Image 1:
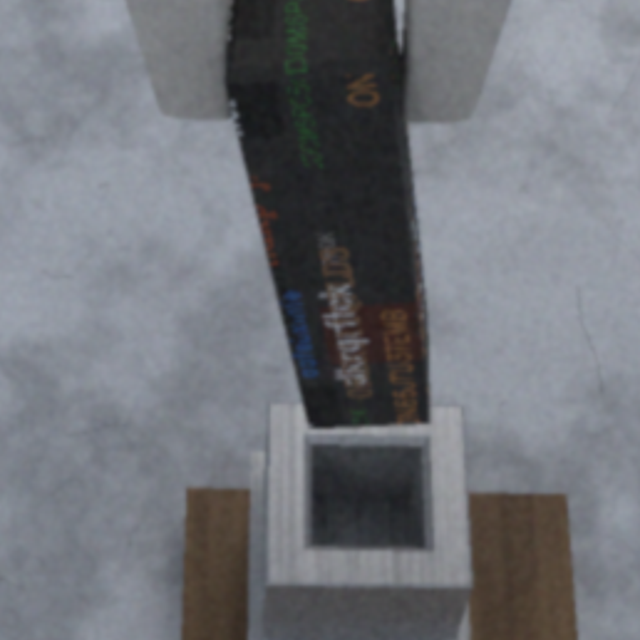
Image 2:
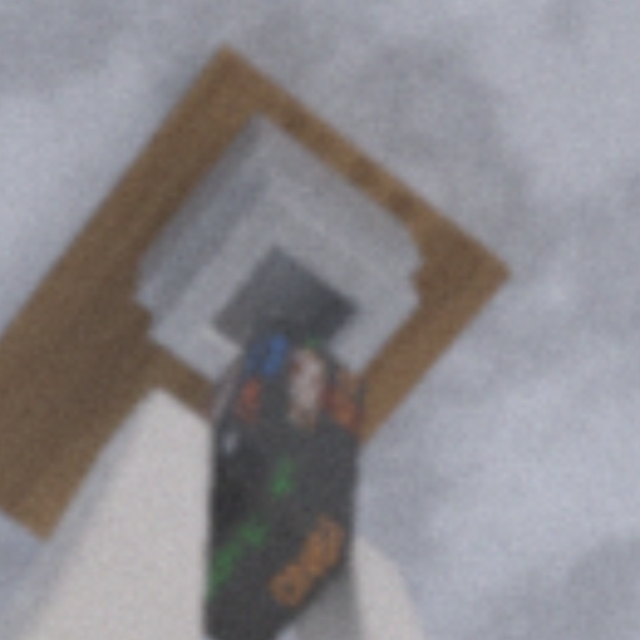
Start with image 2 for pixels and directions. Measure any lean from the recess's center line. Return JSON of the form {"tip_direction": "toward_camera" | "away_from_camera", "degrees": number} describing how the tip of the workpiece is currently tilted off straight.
{"tip_direction": "away_from_camera", "degrees": 7.2}
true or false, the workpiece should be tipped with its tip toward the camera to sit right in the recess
true
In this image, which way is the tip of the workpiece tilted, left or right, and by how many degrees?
Right, 5.6 degrees
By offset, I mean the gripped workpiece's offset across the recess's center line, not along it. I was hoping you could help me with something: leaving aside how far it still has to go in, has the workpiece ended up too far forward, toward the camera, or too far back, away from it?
forward
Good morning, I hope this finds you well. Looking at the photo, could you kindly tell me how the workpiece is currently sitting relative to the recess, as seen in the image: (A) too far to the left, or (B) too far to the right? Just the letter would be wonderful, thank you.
A
